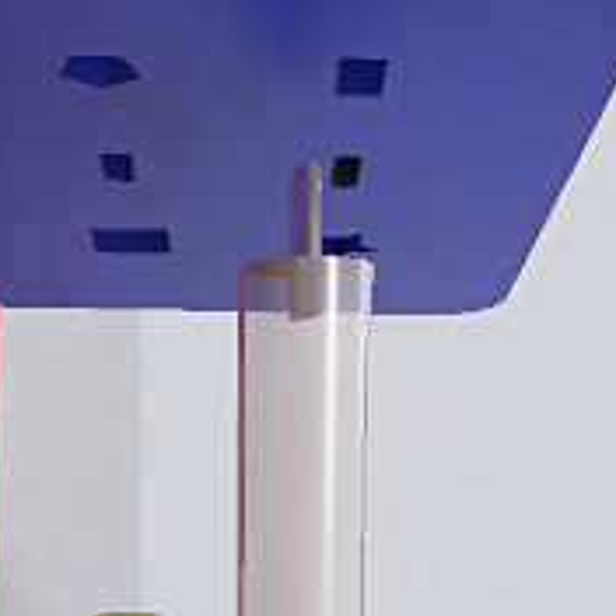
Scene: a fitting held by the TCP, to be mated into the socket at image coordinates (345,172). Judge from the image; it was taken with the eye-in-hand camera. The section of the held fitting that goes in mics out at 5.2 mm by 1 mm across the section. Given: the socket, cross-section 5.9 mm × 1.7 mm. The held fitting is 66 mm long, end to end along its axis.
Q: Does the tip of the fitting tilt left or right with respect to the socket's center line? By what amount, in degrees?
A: Right, 0.4 degrees

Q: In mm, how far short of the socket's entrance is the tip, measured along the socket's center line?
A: 3 mm

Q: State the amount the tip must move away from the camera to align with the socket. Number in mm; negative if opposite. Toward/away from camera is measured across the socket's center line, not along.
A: 10

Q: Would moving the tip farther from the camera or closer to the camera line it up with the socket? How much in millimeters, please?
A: Farther, 10 mm

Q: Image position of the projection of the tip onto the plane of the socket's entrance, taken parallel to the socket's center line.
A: (305, 115)

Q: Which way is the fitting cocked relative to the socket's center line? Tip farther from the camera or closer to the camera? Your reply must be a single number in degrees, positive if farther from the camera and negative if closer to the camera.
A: -11.0

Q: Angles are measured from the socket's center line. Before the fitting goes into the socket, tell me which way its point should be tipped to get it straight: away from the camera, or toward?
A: Away

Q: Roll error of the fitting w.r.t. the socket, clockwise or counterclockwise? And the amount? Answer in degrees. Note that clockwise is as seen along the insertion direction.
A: Clockwise, 11.4 degrees

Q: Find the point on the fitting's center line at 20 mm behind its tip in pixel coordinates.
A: (301, 499)

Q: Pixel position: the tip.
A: (305, 166)

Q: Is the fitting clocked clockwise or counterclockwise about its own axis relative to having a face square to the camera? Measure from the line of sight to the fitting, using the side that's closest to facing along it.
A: Clockwise

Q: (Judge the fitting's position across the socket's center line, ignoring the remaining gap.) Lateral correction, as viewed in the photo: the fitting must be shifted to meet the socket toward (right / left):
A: Right

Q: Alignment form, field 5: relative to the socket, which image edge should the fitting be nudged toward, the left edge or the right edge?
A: Right edge
